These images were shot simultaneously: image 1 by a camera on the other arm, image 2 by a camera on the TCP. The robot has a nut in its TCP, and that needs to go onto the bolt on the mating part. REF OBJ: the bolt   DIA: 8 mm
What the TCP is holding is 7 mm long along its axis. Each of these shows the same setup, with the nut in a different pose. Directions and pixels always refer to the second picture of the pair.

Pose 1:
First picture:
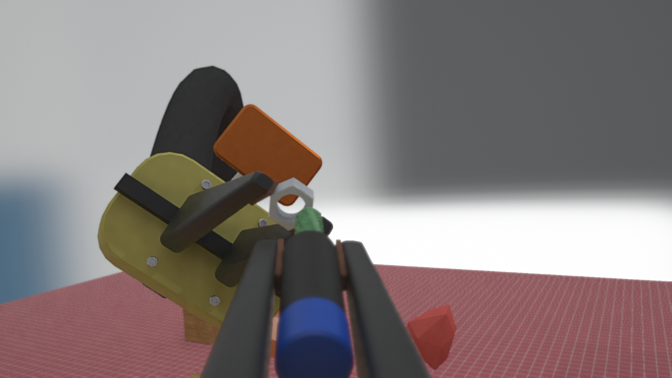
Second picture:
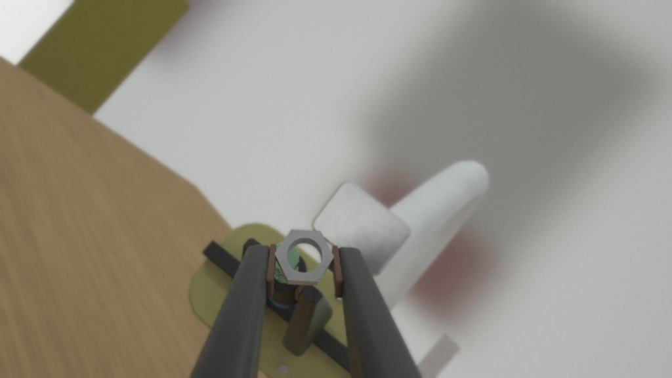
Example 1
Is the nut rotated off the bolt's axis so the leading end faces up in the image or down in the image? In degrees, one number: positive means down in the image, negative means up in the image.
0
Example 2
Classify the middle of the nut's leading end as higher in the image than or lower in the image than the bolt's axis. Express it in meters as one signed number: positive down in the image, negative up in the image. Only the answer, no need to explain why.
0.002
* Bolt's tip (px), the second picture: [284, 256]
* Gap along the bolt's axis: 0.005 m

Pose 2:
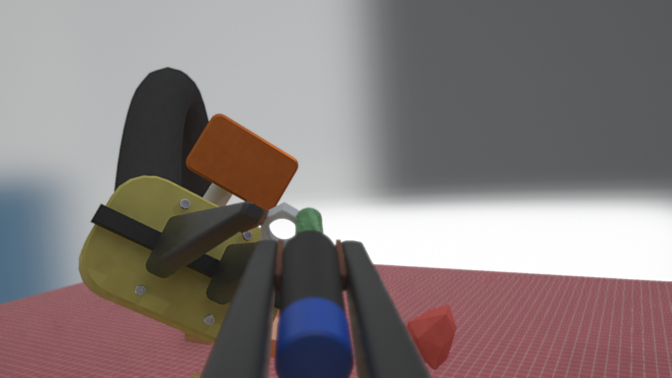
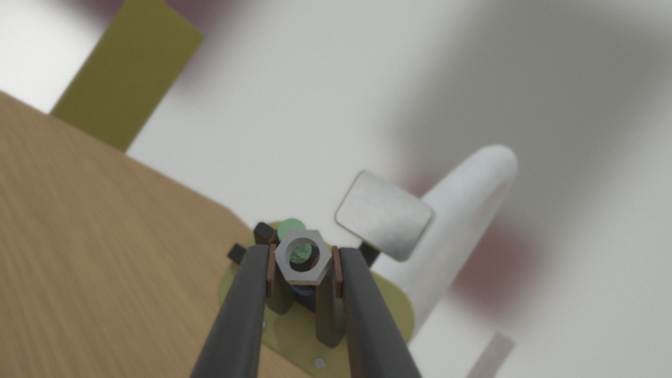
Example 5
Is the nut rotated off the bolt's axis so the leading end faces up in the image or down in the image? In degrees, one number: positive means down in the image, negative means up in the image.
-1
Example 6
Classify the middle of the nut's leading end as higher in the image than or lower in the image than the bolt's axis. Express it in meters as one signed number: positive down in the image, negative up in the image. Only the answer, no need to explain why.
0.008
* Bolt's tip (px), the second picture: [291, 231]
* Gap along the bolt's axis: 0.001 m

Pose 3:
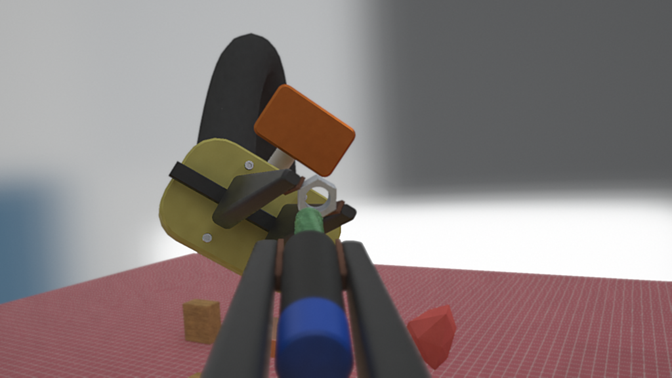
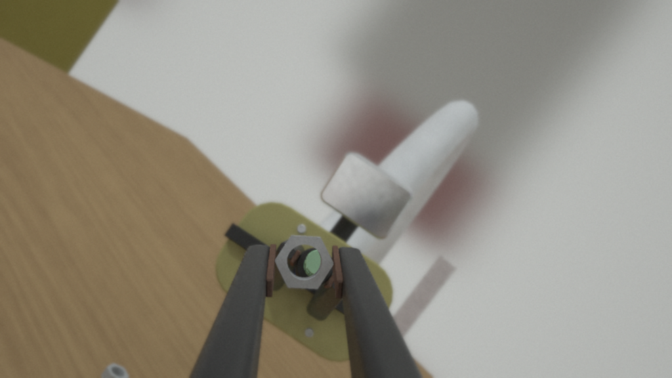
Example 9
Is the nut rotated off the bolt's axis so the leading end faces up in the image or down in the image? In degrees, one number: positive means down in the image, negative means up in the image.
-7
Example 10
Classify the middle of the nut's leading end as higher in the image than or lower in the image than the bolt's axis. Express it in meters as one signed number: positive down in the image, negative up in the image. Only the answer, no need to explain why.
0.001
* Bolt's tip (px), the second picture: [317, 262]
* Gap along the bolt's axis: 0.027 m

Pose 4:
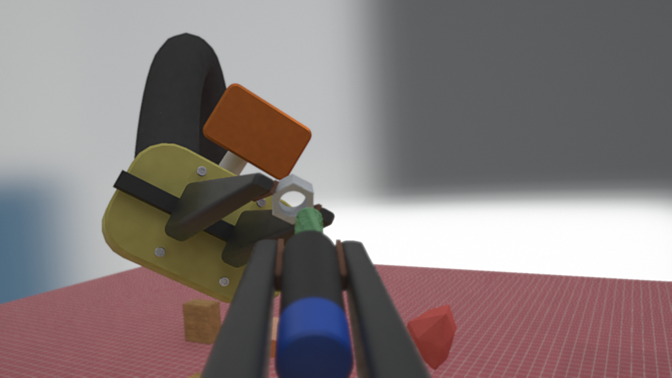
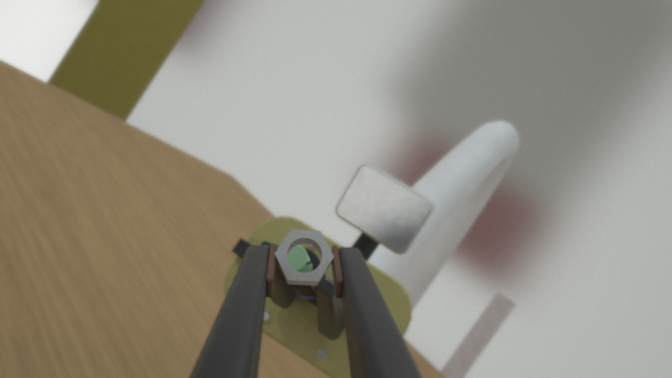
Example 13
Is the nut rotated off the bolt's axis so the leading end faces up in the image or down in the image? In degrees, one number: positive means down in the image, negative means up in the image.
3
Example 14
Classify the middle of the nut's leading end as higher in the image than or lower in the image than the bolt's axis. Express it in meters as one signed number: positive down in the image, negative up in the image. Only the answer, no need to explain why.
0.003
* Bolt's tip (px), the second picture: [293, 257]
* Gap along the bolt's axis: 0.013 m

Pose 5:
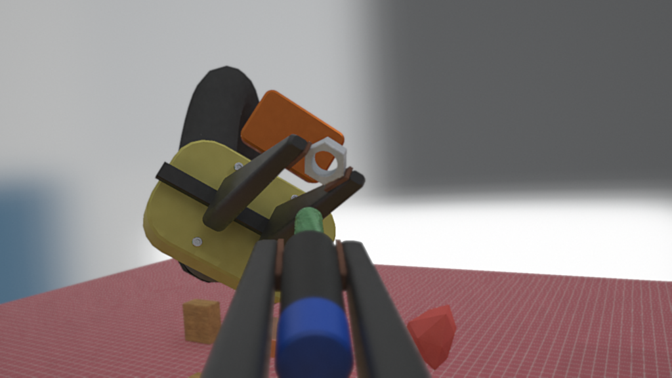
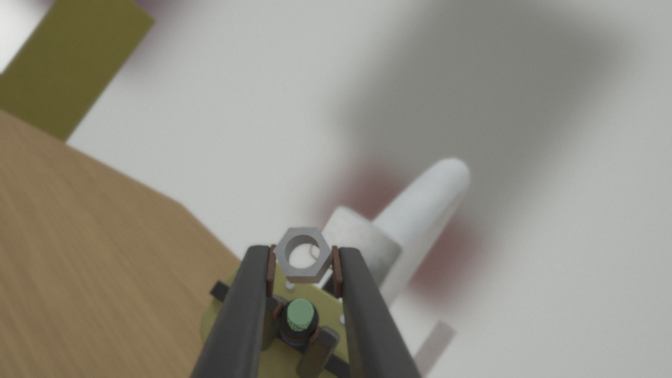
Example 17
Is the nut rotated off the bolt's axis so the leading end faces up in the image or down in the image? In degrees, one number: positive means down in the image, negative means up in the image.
7
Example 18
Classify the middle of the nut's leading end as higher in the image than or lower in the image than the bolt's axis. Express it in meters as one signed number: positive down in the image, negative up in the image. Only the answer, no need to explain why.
-0.011
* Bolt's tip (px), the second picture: [300, 312]
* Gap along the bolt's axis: 0.023 m

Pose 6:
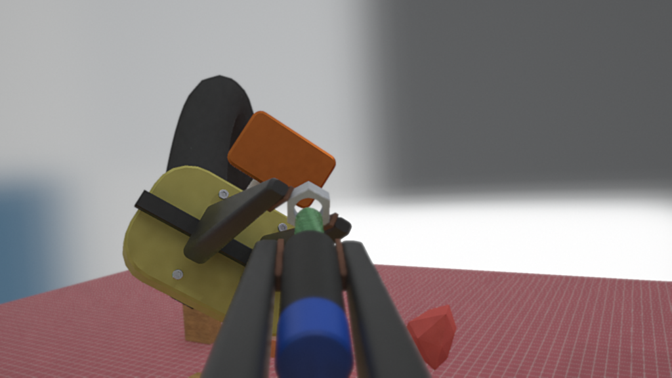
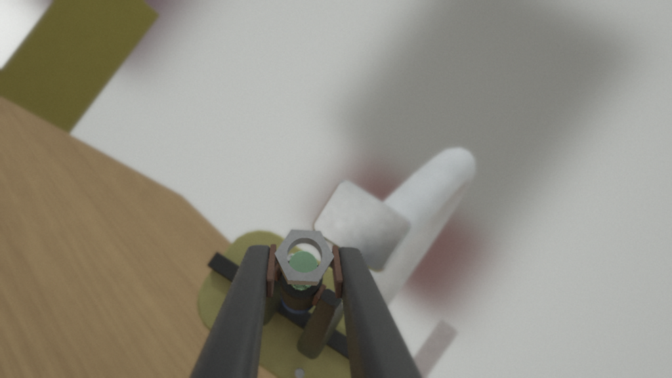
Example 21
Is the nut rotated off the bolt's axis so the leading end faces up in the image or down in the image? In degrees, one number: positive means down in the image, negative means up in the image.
0
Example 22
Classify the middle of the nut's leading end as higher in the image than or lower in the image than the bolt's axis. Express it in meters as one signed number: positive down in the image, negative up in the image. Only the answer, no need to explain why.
0.000
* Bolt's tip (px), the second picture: [303, 264]
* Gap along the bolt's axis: 0.006 m
